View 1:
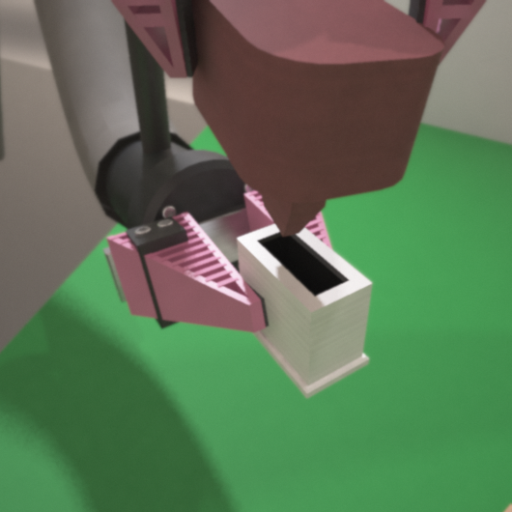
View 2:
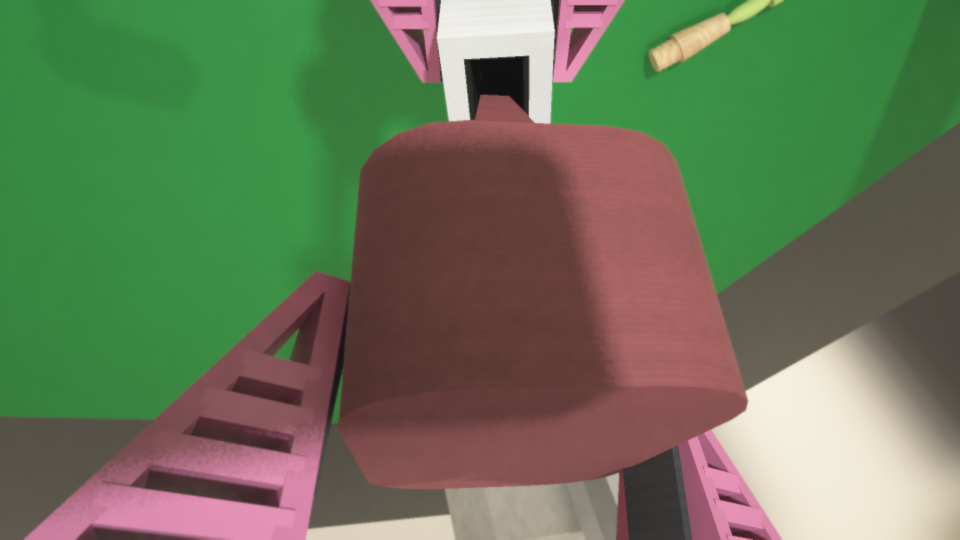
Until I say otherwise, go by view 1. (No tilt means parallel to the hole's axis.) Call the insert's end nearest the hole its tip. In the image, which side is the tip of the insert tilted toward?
Left

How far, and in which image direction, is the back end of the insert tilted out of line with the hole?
6.1° to the right

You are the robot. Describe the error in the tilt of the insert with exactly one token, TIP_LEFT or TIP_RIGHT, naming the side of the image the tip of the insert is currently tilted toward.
TIP_LEFT

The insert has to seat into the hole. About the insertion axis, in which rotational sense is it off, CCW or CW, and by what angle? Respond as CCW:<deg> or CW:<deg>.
CW:9.9

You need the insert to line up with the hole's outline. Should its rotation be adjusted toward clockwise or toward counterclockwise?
It should be adjusted toward counterclockwise.

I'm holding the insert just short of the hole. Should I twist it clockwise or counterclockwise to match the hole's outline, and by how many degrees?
Counterclockwise, 9.9 degrees.

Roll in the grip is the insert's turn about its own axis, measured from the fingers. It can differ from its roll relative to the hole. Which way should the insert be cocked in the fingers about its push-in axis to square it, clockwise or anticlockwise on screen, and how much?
clockwise, 24.6°

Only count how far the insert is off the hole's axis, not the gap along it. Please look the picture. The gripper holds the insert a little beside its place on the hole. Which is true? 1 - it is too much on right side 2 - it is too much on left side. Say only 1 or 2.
2

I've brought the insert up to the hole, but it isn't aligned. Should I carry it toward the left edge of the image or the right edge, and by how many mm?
The right edge, 5.6 mm

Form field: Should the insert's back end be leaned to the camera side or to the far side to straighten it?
The back end should be leaned 4.0° to the far side.

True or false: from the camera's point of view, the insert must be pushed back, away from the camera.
False

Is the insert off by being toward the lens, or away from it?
Away from the lens, 5.5 mm.
